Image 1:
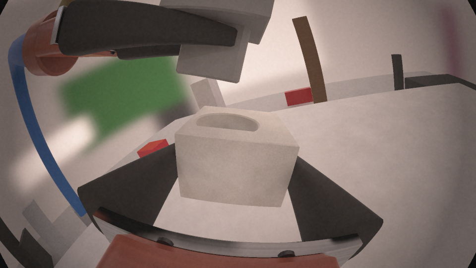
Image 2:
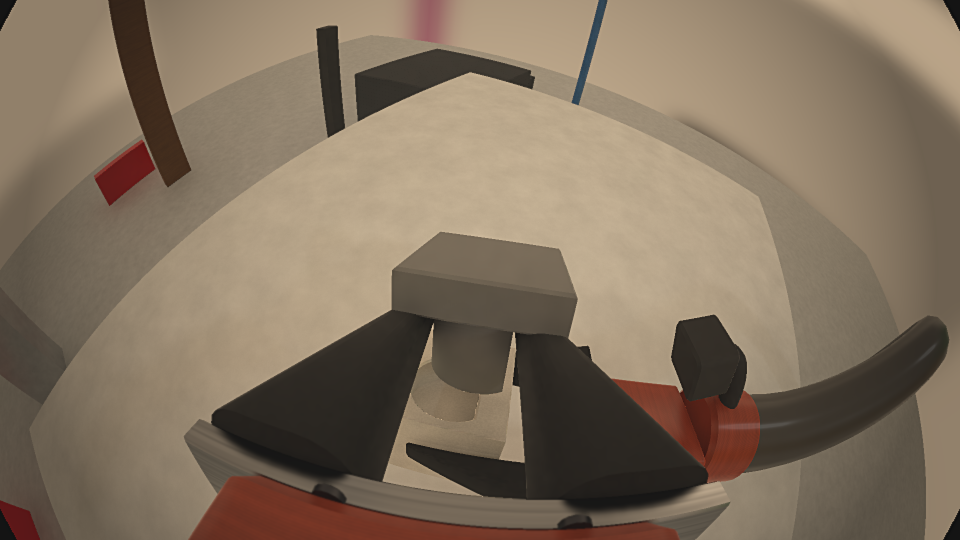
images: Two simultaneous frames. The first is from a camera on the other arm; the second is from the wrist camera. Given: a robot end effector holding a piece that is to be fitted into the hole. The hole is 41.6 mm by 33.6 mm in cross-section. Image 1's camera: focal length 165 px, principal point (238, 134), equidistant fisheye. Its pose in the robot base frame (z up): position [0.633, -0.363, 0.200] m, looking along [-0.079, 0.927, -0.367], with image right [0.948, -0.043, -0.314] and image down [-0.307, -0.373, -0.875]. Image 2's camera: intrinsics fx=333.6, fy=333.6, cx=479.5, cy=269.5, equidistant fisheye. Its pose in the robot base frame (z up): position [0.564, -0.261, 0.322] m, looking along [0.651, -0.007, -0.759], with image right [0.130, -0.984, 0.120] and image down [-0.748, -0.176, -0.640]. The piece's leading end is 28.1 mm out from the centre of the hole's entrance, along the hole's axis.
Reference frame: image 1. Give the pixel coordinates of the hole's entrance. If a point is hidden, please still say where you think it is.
(227, 121)

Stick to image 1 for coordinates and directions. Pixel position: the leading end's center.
(207, 77)

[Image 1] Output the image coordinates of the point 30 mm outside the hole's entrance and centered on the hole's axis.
(231, 75)

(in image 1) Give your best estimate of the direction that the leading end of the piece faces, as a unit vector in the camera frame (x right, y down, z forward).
[-0.21, 0.93, 0.30]

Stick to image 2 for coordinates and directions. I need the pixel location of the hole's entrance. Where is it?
(453, 386)

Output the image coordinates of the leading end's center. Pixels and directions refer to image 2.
(478, 366)

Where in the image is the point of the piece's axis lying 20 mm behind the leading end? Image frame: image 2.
(484, 321)

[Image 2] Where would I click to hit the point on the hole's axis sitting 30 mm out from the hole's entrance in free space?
(461, 338)

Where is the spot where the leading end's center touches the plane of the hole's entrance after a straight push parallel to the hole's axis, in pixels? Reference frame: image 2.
(468, 411)

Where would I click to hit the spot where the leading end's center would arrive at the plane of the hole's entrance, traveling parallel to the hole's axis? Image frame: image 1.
(204, 124)

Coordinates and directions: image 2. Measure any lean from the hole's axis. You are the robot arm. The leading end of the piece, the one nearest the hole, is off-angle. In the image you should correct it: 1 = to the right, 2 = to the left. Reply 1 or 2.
2

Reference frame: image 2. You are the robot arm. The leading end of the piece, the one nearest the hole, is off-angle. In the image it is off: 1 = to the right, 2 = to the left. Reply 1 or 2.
1

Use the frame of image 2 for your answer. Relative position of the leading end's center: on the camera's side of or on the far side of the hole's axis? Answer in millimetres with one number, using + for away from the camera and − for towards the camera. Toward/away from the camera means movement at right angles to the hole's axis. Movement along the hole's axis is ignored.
-14

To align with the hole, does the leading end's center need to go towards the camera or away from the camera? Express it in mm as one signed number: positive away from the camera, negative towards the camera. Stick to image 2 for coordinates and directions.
14

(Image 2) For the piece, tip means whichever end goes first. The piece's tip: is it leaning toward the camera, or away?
toward

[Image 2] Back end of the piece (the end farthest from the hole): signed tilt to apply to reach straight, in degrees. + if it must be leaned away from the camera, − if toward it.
-7°

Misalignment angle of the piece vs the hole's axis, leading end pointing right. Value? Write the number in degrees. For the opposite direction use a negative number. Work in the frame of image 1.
-7
